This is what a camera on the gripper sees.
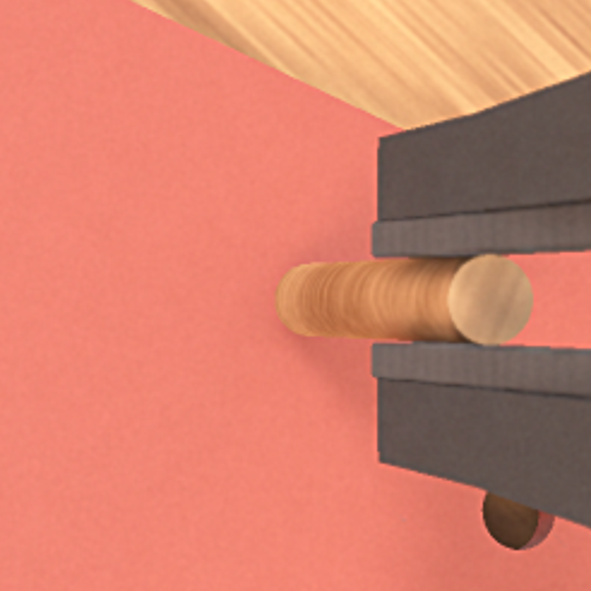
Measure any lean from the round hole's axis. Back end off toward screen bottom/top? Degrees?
Toward screen bottom, 8°
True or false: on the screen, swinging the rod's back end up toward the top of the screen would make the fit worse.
False
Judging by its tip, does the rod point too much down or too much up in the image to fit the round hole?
up
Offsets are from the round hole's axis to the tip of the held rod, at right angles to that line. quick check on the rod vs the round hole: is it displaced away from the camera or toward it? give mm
toward the camera, 8.1 mm
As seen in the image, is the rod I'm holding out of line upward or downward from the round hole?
upward
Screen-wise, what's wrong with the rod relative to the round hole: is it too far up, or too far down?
It's too far up on the screen.
